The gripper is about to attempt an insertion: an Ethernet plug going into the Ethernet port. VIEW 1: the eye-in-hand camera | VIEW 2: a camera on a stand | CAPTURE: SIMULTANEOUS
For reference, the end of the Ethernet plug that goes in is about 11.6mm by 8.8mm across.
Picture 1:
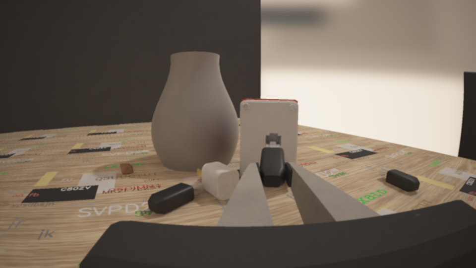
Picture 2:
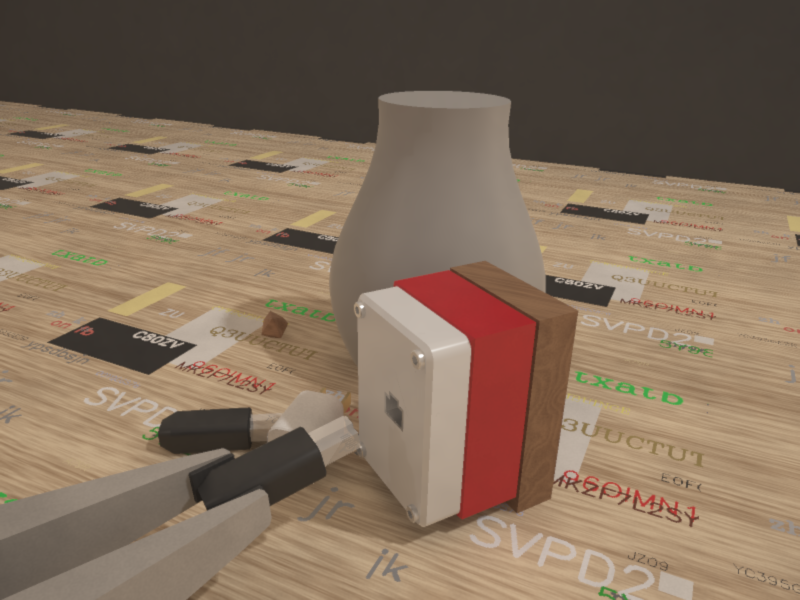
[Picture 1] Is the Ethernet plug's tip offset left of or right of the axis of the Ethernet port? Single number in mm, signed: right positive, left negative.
0
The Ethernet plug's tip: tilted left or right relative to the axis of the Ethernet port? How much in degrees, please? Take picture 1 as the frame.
Left, 1°
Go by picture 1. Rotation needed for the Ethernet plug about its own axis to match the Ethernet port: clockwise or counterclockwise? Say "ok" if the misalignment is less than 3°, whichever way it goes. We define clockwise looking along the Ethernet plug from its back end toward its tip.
ok
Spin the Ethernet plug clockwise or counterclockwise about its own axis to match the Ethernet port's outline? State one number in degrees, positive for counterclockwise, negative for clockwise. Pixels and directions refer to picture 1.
0
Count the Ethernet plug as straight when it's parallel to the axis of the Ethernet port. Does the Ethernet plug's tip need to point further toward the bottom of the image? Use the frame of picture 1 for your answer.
Yes
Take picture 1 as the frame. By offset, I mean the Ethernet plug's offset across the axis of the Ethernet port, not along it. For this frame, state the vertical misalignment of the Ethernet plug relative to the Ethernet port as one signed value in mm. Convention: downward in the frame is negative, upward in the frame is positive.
-3 mm
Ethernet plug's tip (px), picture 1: [272, 147]
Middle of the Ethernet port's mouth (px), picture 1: [273, 140]
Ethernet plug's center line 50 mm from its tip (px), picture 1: [272, 178]
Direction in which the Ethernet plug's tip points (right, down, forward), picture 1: [0.14, -0.35, 0.93]
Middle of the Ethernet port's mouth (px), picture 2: [393, 411]
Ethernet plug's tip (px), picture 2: [352, 431]
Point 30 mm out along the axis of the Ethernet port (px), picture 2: [316, 435]
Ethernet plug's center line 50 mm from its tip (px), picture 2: [217, 500]
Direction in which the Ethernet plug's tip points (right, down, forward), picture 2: [0.85, -0.37, 0.38]
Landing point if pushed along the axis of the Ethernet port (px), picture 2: [393, 418]
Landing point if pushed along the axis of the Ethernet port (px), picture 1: [273, 143]
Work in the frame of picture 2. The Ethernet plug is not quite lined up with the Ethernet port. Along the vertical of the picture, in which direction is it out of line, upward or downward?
Downward
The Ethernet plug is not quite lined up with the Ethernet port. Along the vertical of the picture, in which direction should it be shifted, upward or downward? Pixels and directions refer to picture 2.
Upward
